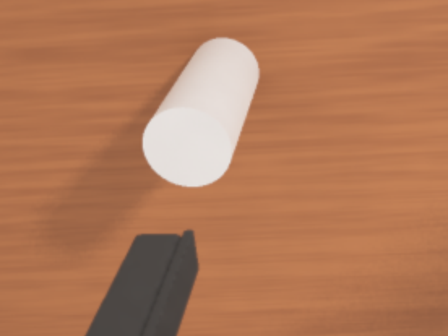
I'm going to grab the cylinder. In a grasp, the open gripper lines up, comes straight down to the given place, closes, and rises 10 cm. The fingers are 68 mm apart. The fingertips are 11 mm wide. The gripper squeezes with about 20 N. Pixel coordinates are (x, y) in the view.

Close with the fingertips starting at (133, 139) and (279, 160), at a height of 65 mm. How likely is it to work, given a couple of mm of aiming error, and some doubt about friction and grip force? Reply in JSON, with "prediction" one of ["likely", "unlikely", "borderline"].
{"prediction": "borderline"}
